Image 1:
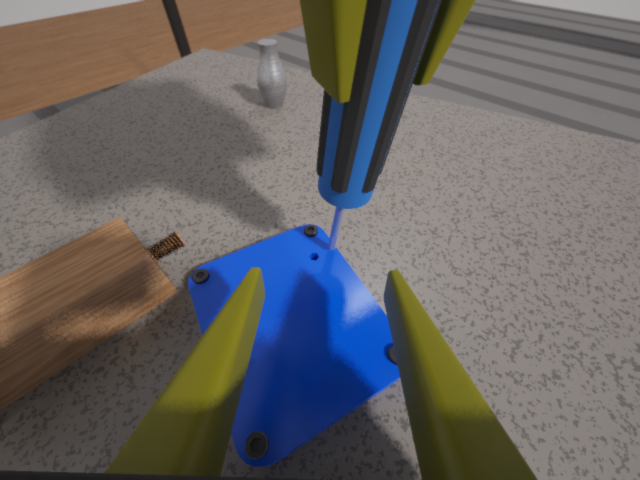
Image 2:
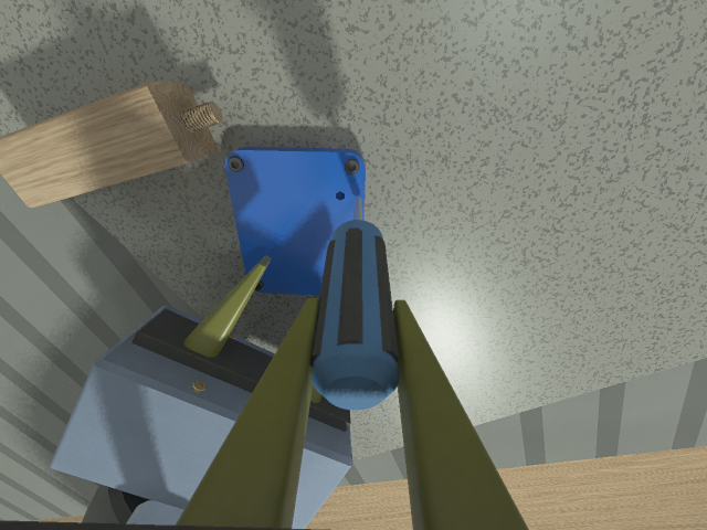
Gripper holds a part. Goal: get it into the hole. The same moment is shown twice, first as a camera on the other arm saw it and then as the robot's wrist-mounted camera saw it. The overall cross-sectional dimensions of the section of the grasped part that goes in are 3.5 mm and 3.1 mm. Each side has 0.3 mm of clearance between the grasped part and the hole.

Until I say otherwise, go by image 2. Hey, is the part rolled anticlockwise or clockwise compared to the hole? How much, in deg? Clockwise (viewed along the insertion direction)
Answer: Hard to tell from this view: somewhere between 14 degrees clockwise and 19 degrees anticlockwise. I'd look again from closer, or from another side.
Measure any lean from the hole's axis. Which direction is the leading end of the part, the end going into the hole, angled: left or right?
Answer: left
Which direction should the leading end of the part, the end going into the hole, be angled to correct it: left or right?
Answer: right
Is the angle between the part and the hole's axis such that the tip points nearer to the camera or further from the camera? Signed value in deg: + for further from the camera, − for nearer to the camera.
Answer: -5
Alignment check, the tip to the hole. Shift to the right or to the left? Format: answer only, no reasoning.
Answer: left
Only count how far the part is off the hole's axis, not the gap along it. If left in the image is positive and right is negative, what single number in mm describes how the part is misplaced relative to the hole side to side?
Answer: -8.1 mm
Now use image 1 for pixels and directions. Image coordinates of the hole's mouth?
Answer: (314, 256)
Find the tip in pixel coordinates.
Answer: (332, 246)
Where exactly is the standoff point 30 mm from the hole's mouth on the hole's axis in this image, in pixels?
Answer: (313, 205)
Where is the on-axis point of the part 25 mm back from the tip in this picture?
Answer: (340, 207)
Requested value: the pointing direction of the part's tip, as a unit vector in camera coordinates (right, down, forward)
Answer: [-0.09, 0.57, 0.82]
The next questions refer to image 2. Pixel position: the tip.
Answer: (358, 200)
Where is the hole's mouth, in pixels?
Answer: (340, 195)
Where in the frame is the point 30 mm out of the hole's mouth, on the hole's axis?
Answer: (332, 222)
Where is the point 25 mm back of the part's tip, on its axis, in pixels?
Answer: (357, 229)
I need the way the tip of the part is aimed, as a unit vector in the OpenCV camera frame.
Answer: [0.02, -0.59, 0.81]
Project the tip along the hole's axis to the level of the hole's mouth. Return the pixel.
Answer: (358, 198)
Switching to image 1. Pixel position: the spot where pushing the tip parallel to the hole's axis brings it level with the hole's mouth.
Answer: (331, 250)
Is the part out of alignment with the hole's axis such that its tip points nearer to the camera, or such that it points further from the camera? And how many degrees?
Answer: 4 degrees further
